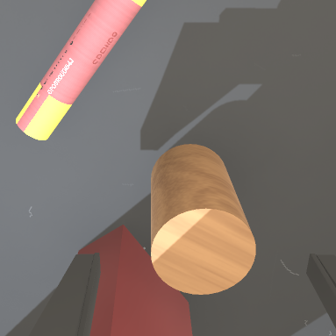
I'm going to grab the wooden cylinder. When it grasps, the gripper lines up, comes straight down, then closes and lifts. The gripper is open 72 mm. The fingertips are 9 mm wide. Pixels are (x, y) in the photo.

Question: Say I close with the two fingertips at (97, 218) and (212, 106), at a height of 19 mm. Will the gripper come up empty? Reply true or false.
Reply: true
